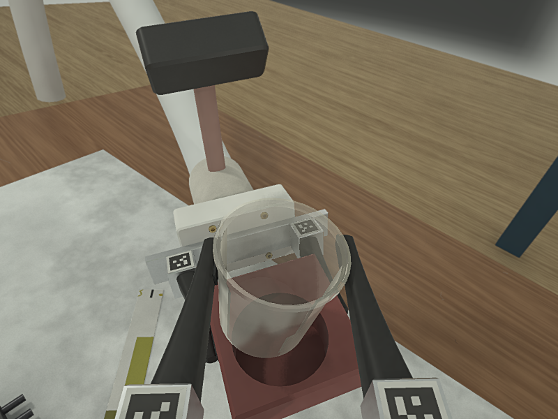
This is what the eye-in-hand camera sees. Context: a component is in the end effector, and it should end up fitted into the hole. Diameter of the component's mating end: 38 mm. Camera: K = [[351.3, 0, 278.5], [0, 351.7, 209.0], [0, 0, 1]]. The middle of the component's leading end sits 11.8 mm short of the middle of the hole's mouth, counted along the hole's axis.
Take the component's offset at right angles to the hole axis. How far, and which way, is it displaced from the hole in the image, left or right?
6.6 mm left
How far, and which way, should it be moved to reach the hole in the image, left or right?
6.6 mm right
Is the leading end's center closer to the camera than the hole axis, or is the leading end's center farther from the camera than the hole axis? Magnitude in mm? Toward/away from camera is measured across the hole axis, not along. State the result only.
Farther, 4.4 mm
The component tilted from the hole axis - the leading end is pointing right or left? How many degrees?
Left, 10.6°
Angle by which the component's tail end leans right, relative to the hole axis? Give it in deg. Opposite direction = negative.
10.6
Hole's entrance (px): (280, 335)
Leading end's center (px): (263, 313)
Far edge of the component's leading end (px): (262, 276)
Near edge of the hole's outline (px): (283, 386)
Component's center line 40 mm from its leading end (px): (280, 257)
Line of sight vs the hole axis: 25.6°
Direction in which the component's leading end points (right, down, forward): [-0.18, 0.70, 0.69]
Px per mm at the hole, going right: 2.2
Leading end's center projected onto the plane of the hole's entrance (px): (264, 326)
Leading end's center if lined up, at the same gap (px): (279, 322)
